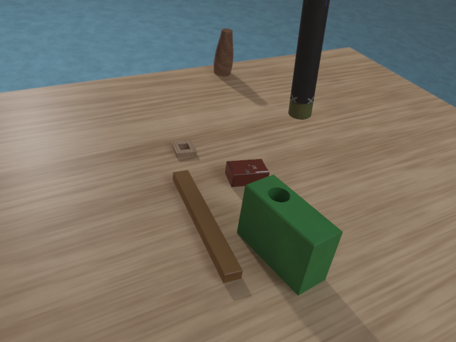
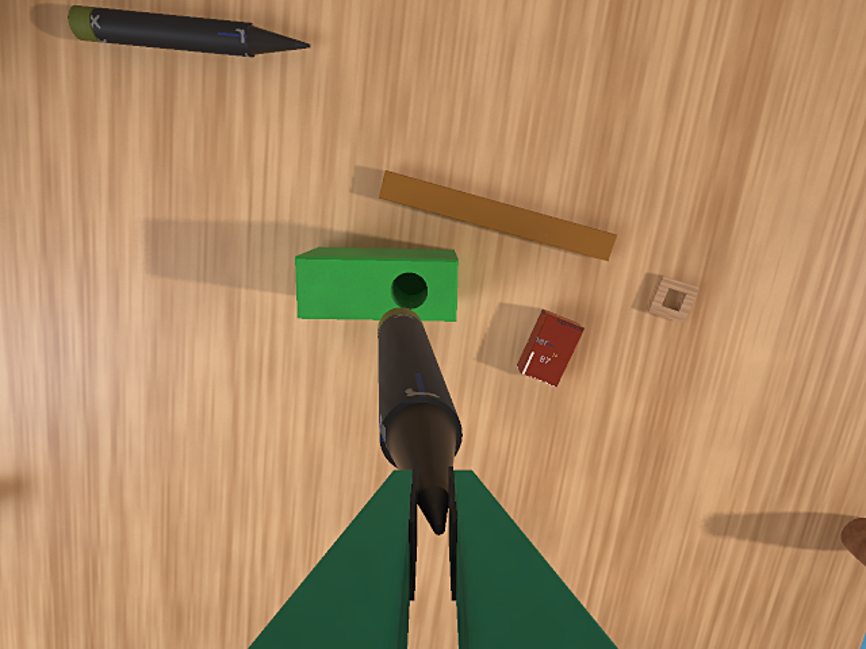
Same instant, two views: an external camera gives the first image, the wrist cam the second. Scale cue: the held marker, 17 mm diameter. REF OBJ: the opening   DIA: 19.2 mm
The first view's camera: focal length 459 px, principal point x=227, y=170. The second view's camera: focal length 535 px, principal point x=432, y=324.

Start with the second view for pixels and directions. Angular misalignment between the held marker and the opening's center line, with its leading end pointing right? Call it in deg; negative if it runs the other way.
-6

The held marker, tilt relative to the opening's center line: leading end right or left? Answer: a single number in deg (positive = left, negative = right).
6

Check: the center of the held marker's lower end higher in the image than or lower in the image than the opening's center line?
lower

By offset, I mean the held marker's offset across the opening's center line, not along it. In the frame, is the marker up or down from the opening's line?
It's down from the line in the frame.

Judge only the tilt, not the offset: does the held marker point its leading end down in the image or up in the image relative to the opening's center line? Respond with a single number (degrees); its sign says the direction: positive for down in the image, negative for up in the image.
0
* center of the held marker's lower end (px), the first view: x=299, y=115
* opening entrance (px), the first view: x=279, y=194
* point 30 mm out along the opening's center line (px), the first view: x=285, y=165
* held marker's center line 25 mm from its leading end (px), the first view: x=304, y=83
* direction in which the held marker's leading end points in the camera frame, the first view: [-0.05, 0.85, 0.53]
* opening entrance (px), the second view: x=409, y=291
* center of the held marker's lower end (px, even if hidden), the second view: x=400, y=328
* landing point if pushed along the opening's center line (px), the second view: x=409, y=294
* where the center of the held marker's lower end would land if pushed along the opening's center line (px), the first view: x=280, y=194

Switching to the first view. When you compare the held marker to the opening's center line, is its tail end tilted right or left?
left

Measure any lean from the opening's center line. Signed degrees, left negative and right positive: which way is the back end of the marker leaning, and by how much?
-5°
